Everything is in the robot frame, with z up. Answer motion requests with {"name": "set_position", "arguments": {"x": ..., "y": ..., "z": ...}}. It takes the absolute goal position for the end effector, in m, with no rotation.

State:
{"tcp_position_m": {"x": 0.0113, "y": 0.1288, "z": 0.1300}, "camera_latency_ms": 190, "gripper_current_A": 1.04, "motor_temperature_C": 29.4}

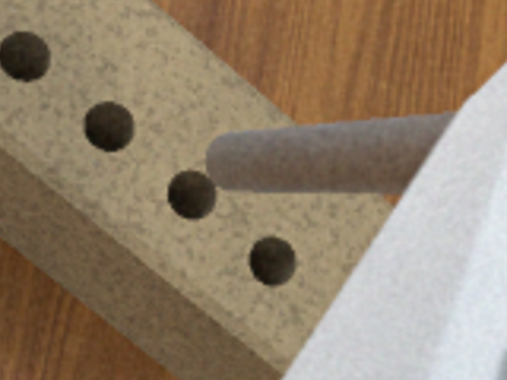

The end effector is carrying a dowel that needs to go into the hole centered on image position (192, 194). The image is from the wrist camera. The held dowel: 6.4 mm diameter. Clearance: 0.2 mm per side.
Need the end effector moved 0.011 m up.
{"name": "set_position", "arguments": {"x": 0.0113, "y": 0.1288, "z": 0.1410}}
